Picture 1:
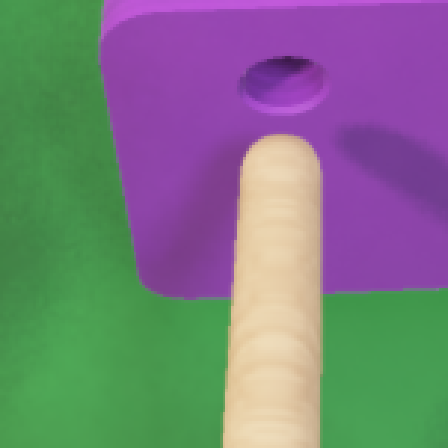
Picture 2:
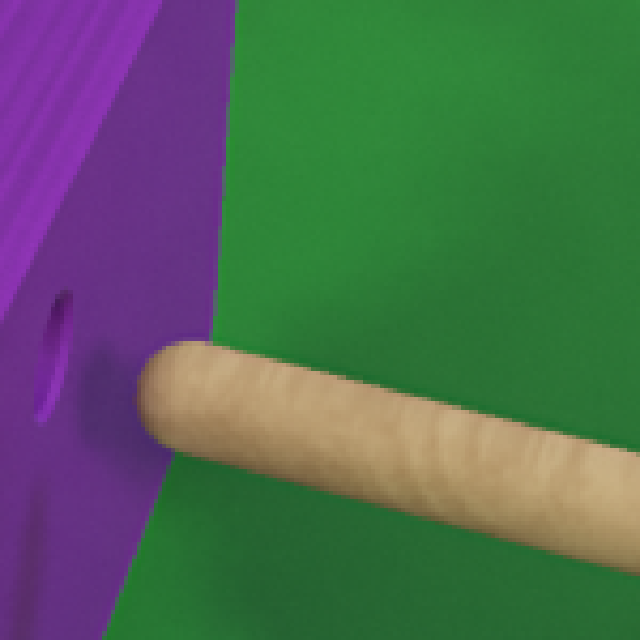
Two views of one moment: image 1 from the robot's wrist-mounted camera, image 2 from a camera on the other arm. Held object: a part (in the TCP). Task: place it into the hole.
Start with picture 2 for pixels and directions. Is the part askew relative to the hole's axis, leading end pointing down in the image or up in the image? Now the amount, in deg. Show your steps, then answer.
Leading end at (139, 383)
30 mm back along its center line: (550, 491)
If it were straight, that would be at (557, 467)
The difference has a component of 25.6 px down in the image
At about 14.52 px/mm, that's 25.6 / 14.52 = 1.8 mm
Its back end leans asin(1.8 / 30) = 3° that way, so its leading end points up in the image
=> up, 3°
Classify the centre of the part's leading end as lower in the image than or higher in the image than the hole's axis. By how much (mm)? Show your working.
Leading end at (139, 383), hole at (54, 356)
Gap along the axis ≈ 6.5 mm
Pushed straight in, it lands at (51, 365)
Its miss has a component of 9.7 px down in the image
Scale that way ≈ 13.88 px/mm
Offset = 9.7 / 13.88 = 0.7 mm
=> lower, 0.7 mm
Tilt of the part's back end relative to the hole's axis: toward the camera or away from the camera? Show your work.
If it were straight, the part would be seen about 80° from end-on
It's seen about 76° from end-on
Its back end leans 80 - 76 = 4° toward the camera, so its leading end points away from the camera
=> toward
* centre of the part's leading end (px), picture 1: (282, 141)
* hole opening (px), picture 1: (284, 86)
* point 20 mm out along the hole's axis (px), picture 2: (325, 410)
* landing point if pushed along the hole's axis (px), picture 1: (279, 89)
